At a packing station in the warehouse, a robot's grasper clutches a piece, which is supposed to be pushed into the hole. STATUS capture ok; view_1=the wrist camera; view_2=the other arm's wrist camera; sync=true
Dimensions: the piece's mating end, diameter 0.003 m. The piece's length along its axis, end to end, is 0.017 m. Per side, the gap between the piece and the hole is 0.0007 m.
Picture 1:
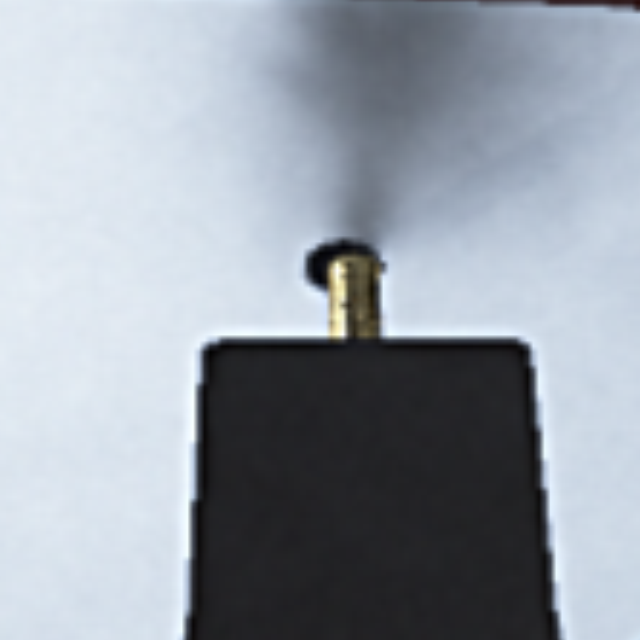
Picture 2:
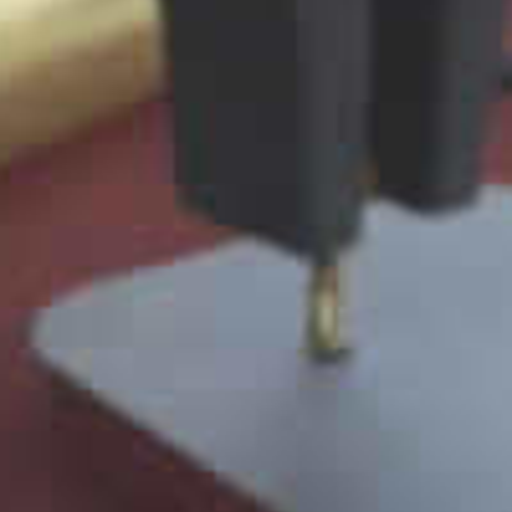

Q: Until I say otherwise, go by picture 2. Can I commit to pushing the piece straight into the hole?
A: Yes. It's lined up and straight, so push it straight in.
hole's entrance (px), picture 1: [343, 268]
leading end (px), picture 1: [354, 270]
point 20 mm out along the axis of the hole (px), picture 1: [347, 567]
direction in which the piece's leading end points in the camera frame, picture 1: [0.01, -0.71, 0.71]
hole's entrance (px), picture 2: [328, 351]
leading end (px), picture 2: [323, 347]
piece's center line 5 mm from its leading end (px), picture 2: [325, 294]
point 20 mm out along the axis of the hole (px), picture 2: [338, 129]
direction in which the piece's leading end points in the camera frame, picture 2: [0.04, 0.86, 0.50]
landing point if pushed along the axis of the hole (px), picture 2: [323, 349]
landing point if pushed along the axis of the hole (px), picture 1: [354, 268]
